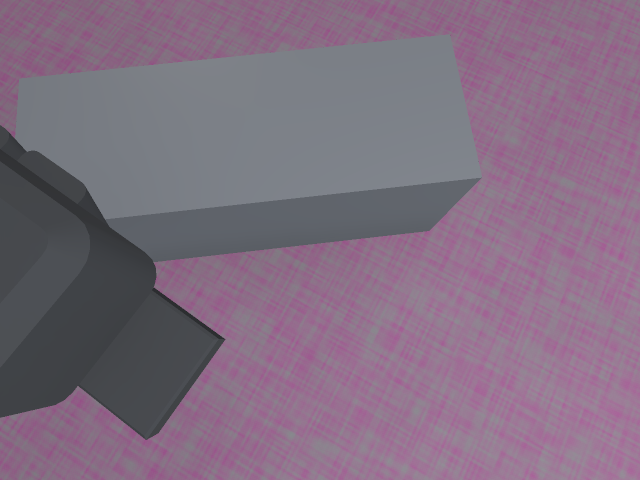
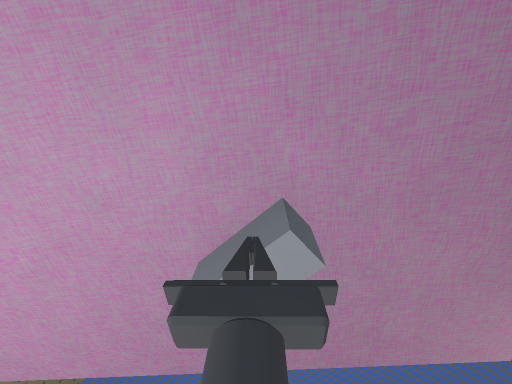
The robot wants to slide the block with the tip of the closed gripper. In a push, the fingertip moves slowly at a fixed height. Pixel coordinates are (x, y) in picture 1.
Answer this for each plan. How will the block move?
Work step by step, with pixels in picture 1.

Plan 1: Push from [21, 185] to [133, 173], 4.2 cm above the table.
Center of mass: [258, 167]
Looking along the push, its line passes 0.1 cm left of the center of mass.
That leaves almost no lever to turn it.
Answer: It slides along with almost no turn.
